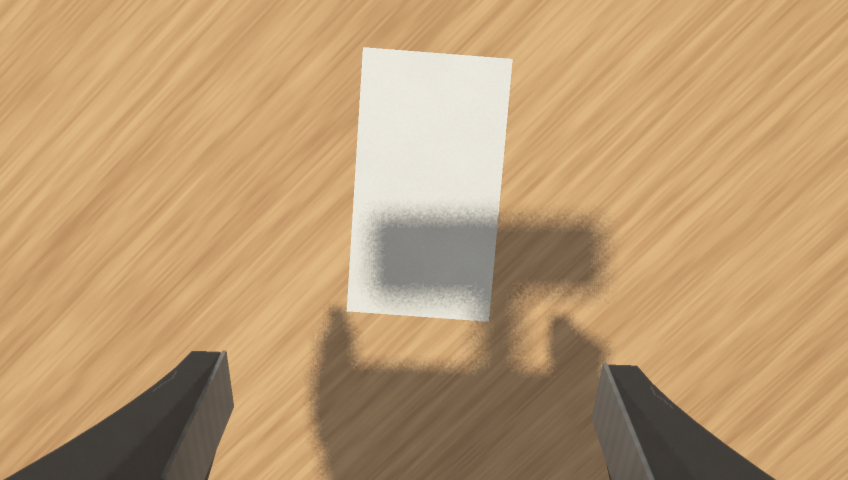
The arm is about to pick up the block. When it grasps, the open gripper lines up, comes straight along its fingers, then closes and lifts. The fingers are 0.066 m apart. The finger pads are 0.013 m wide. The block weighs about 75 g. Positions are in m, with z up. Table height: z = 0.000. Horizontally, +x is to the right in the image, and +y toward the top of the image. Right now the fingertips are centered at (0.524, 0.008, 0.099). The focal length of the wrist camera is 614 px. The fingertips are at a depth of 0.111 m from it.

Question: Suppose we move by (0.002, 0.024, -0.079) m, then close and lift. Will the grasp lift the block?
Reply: Yes
